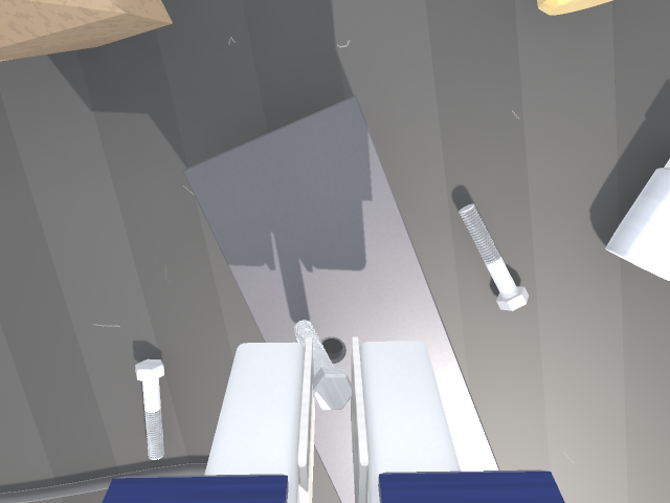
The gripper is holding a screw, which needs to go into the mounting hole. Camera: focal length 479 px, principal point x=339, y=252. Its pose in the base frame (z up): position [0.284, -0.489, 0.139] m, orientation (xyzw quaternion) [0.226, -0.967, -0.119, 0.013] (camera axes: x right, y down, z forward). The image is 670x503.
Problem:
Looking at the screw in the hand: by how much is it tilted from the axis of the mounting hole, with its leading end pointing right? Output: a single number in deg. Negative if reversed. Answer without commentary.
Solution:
-16.4

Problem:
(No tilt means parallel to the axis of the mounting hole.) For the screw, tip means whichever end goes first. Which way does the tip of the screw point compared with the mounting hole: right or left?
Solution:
Left

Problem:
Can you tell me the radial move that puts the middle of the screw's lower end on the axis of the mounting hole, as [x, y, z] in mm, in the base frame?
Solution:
[-9.7, 3.3, 0.0]

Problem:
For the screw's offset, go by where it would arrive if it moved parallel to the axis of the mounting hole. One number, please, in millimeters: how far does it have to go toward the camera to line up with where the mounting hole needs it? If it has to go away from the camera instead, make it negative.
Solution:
-5.8 mm

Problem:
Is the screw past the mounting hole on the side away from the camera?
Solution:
No

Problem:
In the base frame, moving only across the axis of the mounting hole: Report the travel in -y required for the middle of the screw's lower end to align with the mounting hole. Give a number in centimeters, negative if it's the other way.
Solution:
-0.33

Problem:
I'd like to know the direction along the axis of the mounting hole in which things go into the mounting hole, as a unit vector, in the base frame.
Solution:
[0.00, 0.00, -1.00]

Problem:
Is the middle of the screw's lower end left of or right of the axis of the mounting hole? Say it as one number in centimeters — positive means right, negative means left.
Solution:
-0.84

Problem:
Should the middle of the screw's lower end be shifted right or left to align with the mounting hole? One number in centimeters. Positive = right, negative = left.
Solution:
0.84
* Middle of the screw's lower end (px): x=303, y=328
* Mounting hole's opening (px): x=331, y=350
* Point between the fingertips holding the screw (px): x=332, y=376
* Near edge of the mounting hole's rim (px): x=333, y=339
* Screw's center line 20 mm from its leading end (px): x=320, y=364
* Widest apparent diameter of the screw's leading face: 19 px
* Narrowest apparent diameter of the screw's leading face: 17 px
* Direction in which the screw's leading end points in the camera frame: [-0.26, -0.24, 0.94]
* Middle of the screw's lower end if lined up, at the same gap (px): x=331, y=354
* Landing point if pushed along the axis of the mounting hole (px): x=304, y=324
